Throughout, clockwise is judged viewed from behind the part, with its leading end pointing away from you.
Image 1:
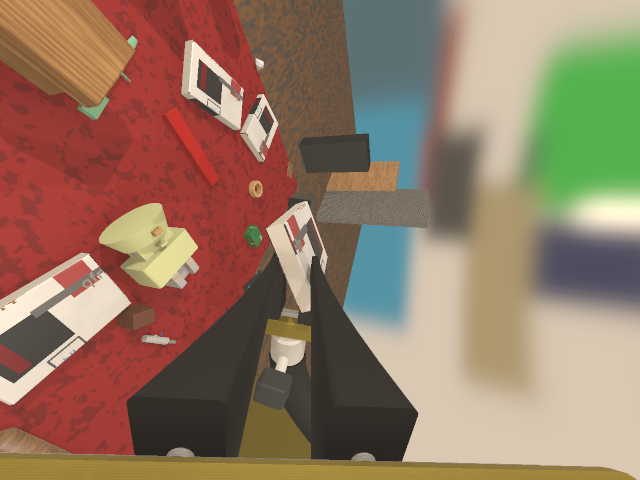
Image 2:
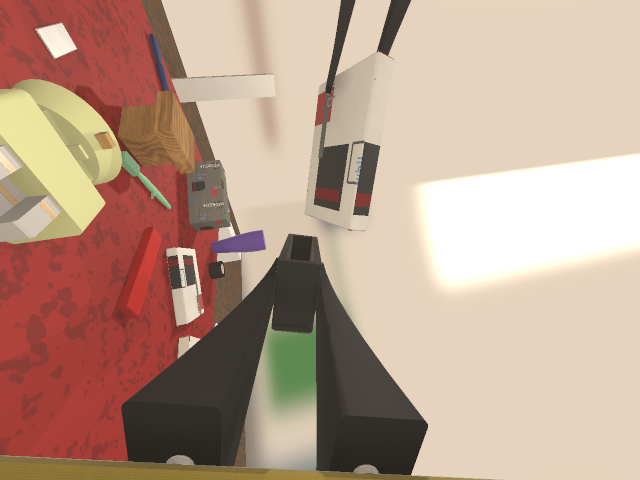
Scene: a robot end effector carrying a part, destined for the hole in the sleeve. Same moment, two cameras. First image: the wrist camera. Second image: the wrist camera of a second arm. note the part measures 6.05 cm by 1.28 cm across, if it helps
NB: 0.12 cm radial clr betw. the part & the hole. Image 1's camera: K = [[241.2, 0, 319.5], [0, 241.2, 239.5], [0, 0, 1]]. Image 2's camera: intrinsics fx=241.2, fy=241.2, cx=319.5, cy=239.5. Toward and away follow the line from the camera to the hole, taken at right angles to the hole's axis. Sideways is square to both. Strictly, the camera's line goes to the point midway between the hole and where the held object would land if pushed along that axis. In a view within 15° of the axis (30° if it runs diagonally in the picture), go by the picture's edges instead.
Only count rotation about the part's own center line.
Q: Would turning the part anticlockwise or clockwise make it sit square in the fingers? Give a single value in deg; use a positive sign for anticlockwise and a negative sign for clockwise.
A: -27

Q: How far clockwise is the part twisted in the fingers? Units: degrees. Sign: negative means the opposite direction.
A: -27
